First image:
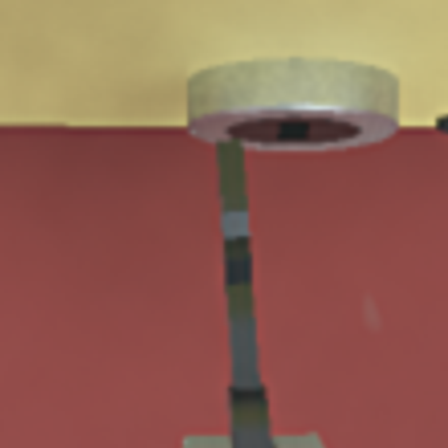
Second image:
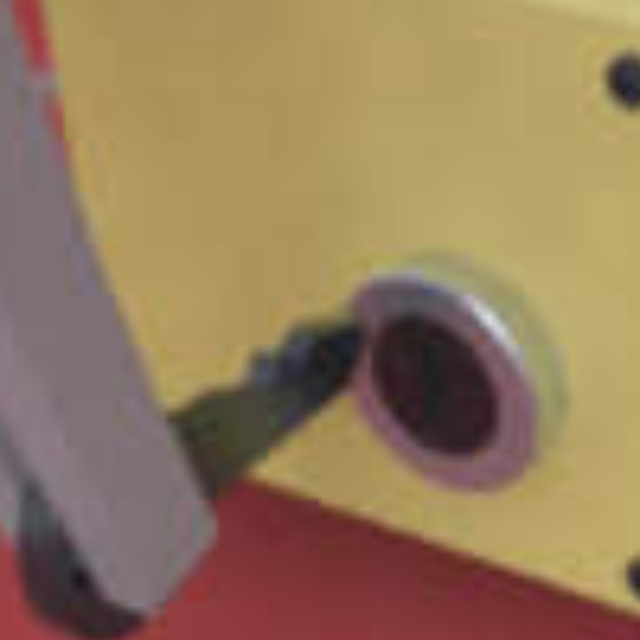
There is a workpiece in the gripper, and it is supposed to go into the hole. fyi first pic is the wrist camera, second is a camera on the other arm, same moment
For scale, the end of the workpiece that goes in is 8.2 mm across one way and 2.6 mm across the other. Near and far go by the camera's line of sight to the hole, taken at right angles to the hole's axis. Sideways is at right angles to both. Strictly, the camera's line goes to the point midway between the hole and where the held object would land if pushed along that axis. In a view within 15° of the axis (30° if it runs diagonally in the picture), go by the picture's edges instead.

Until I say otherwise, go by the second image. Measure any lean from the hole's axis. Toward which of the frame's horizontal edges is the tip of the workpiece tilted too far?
Toward the top edge
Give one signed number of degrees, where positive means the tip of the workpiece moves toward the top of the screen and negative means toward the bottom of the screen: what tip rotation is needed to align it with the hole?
-3
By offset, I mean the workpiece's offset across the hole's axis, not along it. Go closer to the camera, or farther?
Closer.
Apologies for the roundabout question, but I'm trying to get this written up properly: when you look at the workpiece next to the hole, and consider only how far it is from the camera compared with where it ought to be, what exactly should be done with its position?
Move it closer to the camera
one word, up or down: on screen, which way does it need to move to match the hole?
down
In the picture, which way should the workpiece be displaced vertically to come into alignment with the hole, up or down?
Down
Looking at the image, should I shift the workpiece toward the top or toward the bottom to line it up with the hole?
Shift it toward the bottom of the image.
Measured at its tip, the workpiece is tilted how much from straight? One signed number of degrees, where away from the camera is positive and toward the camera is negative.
+2°
